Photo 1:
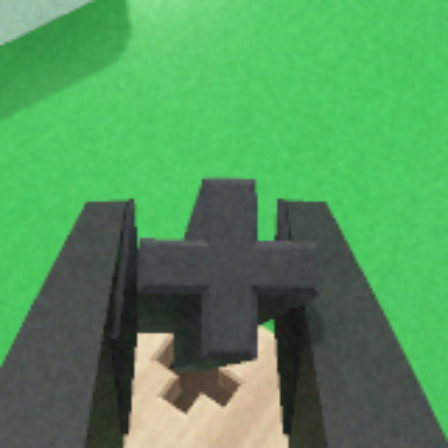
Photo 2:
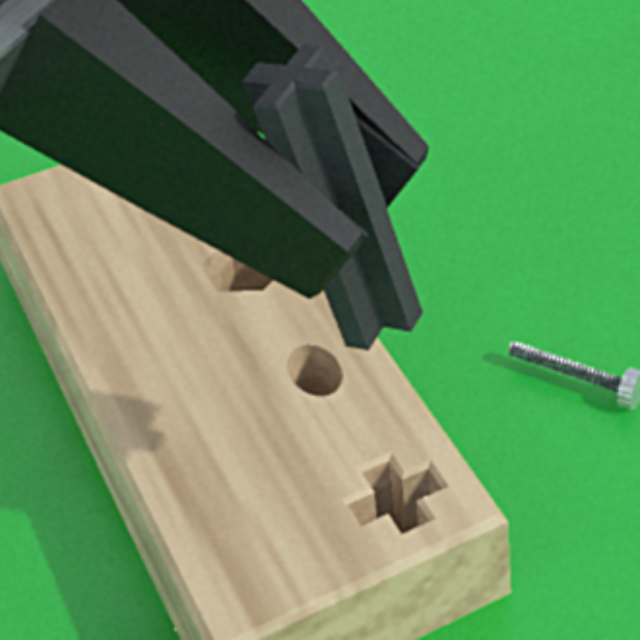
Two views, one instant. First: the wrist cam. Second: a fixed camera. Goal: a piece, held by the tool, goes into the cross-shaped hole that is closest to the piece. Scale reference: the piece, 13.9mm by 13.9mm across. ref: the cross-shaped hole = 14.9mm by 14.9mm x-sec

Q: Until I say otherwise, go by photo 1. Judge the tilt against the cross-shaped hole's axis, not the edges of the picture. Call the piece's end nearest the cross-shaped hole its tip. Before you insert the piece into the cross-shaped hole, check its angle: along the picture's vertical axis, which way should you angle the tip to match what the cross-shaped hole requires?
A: Down
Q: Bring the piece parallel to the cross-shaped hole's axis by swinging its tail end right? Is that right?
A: no
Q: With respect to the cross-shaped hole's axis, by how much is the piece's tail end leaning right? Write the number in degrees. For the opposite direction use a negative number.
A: 6
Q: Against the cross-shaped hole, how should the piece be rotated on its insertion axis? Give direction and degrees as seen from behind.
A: Clockwise 35°
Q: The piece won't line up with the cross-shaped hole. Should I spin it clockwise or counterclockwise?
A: Spin it 35° clockwise.
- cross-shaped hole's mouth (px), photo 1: (198, 371)
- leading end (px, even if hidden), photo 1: (189, 318)
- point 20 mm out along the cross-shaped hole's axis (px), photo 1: (194, 347)
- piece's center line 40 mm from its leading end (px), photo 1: (220, 279)
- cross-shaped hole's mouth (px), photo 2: (394, 493)
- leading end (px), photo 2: (379, 318)
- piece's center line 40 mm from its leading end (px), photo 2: (305, 117)
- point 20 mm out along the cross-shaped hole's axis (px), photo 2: (387, 404)
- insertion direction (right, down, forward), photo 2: [0.02, 0.87, 0.50]
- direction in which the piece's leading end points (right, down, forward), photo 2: [0.22, 0.83, 0.51]
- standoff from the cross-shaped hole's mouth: 38.3 mm
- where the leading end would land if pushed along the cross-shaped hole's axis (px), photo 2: (394, 492)
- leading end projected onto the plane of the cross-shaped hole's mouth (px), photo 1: (198, 372)
